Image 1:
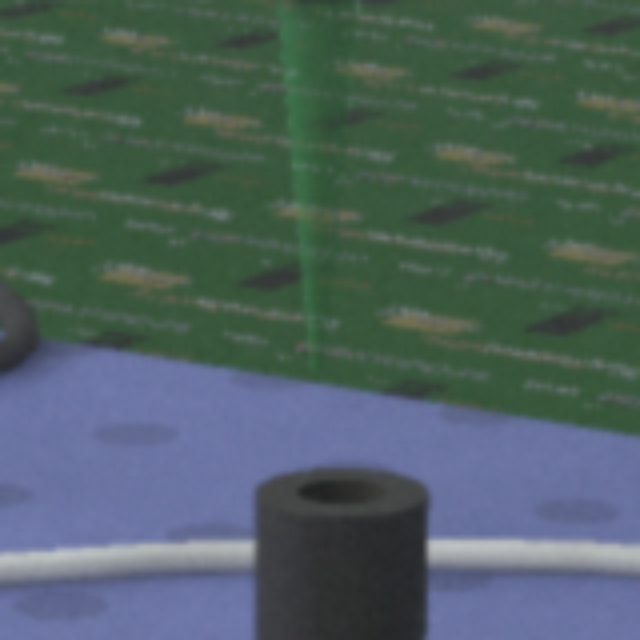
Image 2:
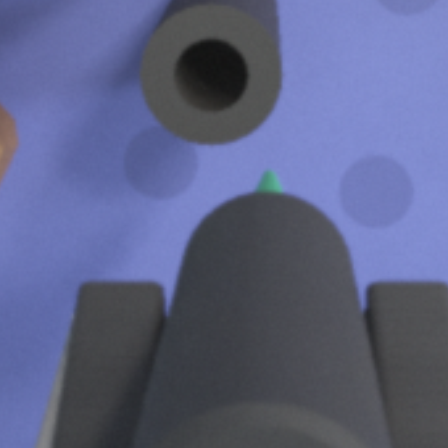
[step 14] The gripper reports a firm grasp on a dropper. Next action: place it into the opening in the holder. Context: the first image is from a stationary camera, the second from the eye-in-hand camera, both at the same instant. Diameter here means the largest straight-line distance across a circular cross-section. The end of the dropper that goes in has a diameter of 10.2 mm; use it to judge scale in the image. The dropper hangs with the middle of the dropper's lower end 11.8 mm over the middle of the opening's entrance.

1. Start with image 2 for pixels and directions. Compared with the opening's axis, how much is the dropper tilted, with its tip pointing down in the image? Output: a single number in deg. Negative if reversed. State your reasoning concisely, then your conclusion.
Tip at (269, 177)
50 mm back along its center line: (266, 276)
If it were straight, that would be at (270, 302)
The difference has a component of 25.5 px up in the image
At about 9.32 px/mm, that's 25.5 / 9.32 = 2.7 mm
Its back end leans asin(2.7 / 50) = 3° that way, so its tip points down in the image
=> 3
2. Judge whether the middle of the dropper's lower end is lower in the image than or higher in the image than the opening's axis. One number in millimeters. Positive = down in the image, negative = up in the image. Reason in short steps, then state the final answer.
Tip at (269, 177), opening at (211, 75)
Gap along the axis ≈ 11.8 mm
Pushed straight in, it lands at (268, 156)
Its miss has a component of 81.2 px down in the image
Scale that way ≈ 6.57 px/mm
Offset = 81.2 / 6.57 = 12.4 mm
=> 12.4
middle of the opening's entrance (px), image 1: (342, 491)
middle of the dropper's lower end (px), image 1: (319, 367)
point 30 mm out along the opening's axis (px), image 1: (345, 255)
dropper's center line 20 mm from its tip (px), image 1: (318, 214)
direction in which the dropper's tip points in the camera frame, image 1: [-0.02, 0.97, 0.25]
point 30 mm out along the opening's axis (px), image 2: (202, 119)
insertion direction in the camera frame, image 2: [0.00, -0.07, 1.00]
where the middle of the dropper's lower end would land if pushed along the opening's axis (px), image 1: (318, 458)
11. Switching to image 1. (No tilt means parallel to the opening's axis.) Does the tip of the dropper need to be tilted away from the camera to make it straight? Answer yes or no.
no
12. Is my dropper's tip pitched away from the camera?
Yes.
